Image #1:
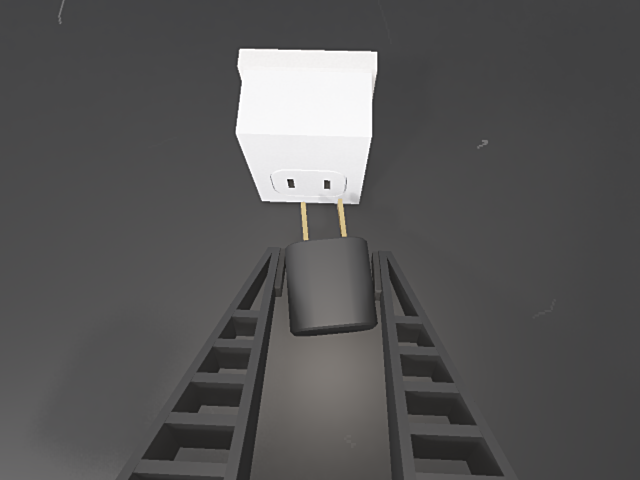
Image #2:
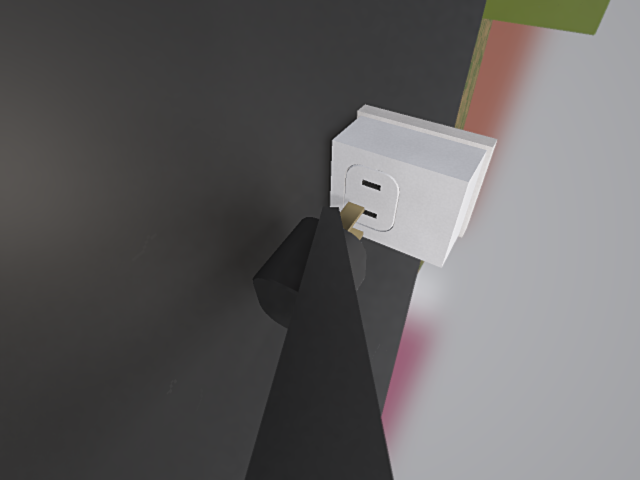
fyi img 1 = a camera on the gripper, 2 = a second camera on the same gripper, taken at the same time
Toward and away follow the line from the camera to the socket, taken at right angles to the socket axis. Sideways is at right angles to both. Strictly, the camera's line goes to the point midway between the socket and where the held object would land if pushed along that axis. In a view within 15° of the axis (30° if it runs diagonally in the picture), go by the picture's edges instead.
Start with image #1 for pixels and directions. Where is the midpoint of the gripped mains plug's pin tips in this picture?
(321, 203)
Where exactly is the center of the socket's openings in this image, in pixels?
(309, 184)
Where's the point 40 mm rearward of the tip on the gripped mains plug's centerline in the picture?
(332, 319)
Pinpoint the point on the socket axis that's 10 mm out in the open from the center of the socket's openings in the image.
(307, 210)
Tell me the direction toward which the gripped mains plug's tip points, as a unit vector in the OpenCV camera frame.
[-0.09, -0.95, 0.31]
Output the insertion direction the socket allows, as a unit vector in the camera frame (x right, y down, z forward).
[0.04, -0.95, 0.32]
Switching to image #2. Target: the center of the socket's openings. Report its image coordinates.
(369, 199)
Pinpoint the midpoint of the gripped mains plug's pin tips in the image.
(356, 217)
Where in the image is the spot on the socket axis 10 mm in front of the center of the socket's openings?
(356, 214)
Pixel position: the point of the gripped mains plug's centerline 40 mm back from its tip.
(295, 302)
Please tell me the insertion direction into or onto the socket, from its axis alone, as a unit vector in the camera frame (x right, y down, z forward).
[0.51, -0.58, 0.63]
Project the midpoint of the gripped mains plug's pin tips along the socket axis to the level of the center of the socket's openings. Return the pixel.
(364, 208)
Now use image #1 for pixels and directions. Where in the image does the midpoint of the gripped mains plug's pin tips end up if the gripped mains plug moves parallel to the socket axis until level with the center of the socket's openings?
(322, 186)
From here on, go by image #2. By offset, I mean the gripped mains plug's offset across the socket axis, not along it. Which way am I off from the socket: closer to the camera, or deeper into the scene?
Deeper into the scene.
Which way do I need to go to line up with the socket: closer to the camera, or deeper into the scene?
Closer to the camera.
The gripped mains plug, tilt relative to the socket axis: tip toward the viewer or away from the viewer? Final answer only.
Toward
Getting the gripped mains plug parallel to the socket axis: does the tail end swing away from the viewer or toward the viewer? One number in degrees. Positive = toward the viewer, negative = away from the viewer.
6.9
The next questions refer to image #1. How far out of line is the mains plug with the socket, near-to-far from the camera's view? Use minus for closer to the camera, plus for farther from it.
+1.3 mm
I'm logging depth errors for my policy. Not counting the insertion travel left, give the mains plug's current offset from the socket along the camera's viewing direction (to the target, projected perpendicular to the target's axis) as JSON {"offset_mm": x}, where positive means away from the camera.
{"offset_mm": 1.3}
